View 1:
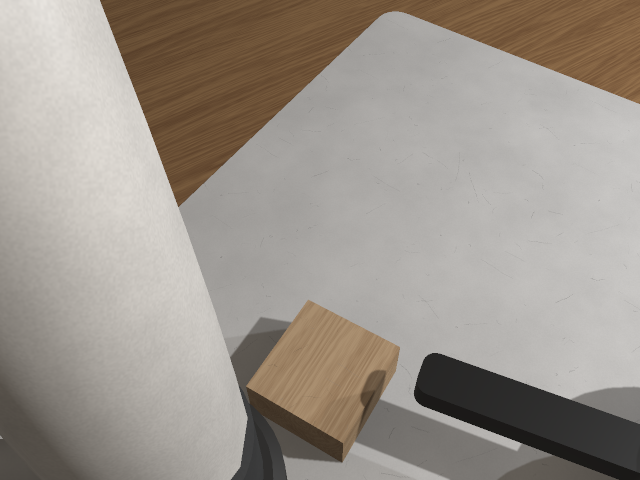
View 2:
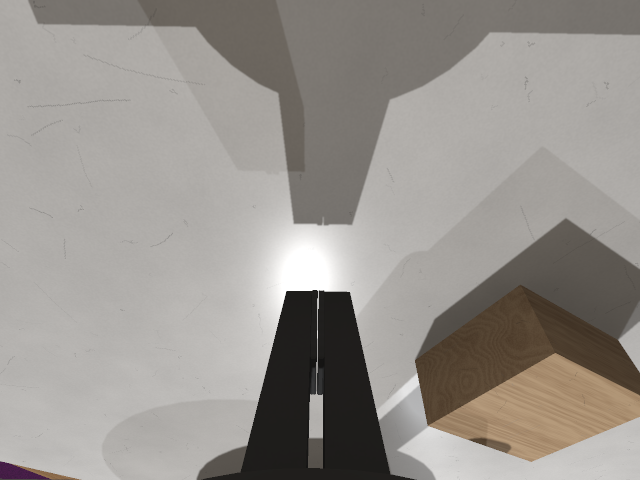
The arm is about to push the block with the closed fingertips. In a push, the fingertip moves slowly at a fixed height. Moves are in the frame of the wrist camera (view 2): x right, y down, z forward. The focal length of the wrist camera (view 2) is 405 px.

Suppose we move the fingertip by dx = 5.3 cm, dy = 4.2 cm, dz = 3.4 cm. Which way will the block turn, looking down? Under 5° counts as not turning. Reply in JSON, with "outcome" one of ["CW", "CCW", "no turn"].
{"outcome": "CCW"}

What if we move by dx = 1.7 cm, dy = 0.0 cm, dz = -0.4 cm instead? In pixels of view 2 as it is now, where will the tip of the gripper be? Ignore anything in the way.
(377, 312)
